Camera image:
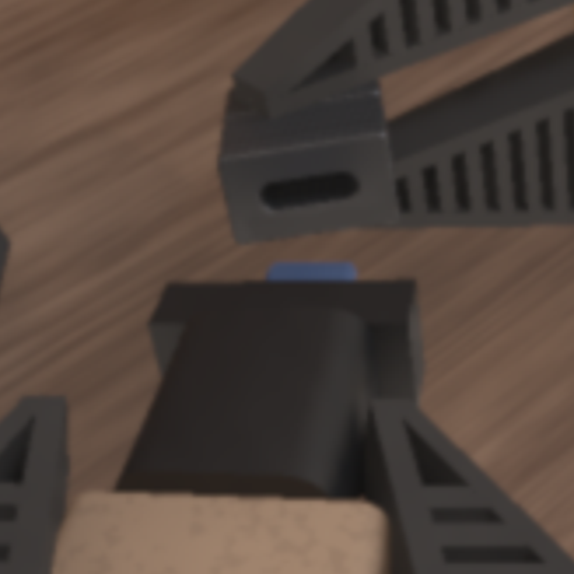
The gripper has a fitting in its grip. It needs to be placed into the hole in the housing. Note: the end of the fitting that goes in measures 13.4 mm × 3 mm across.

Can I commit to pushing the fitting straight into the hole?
No. Swing the fitting's tail end 10° to the right, pivoting on its tip. Roll it 2° anticlockwise, as seen from its tail end. Shift the fitting 7 mm toward the viewer. Then guide it straight in.
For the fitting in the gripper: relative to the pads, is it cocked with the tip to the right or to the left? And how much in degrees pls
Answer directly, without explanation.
Right, 15°
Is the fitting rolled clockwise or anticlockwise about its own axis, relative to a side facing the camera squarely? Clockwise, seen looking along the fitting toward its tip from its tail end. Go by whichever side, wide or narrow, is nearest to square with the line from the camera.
Anticlockwise
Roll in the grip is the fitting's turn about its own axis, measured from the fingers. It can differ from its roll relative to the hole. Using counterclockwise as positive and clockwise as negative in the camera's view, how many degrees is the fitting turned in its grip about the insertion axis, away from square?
+12°
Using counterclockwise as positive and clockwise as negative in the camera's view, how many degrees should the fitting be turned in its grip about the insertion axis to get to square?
-12°
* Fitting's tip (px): [312, 270]
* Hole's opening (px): [308, 191]
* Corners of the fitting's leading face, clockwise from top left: [270, 262], [353, 261], [355, 278], [272, 279]
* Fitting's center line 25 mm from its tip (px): [279, 375]
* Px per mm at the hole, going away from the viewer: 5.8
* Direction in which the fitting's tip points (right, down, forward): [0.22, -0.56, 0.80]
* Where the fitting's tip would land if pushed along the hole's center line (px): [312, 228]
